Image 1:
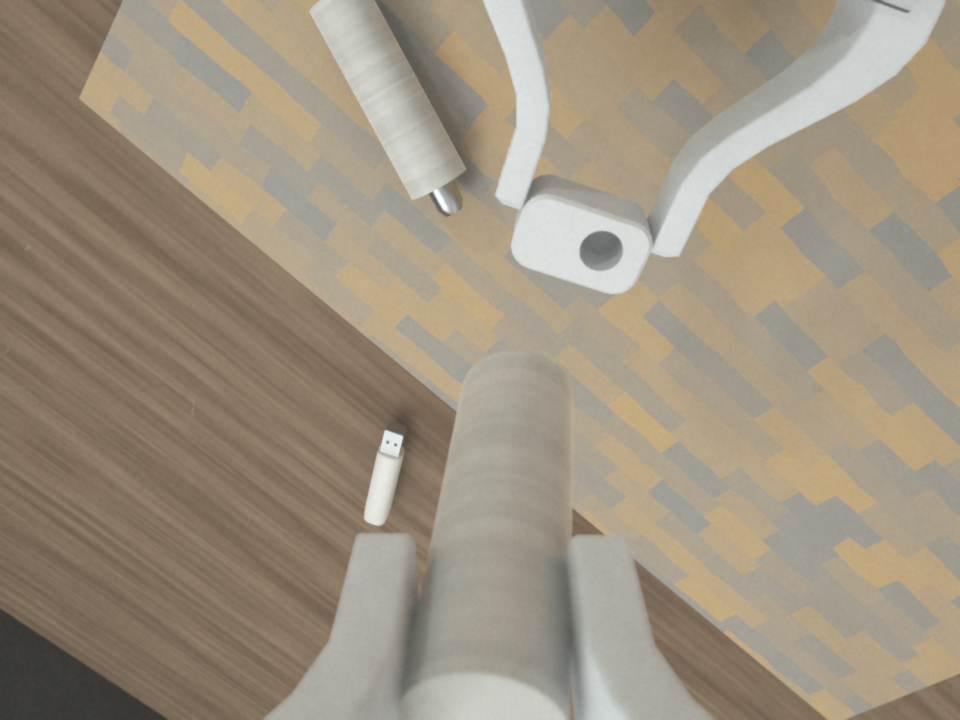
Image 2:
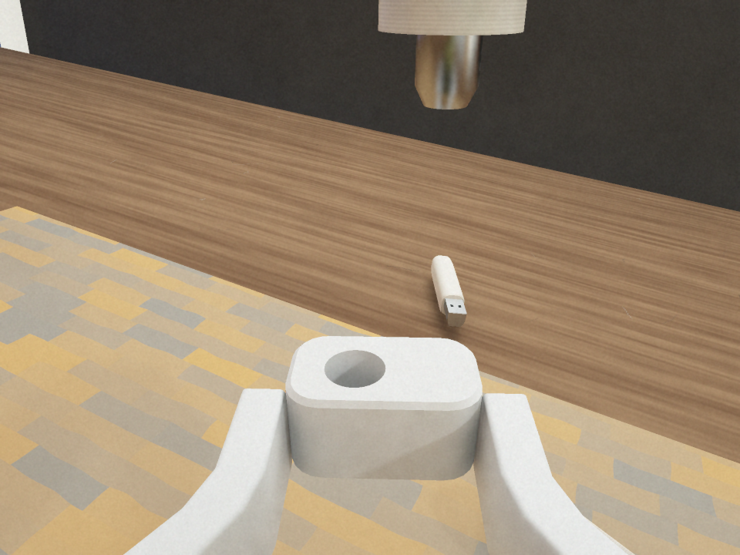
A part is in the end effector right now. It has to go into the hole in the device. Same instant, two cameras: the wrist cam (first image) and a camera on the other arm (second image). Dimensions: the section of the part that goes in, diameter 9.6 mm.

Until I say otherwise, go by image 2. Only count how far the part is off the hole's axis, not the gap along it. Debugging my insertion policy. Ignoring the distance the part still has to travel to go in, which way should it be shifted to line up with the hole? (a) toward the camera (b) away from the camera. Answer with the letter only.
a
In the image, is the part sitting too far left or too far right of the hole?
Right
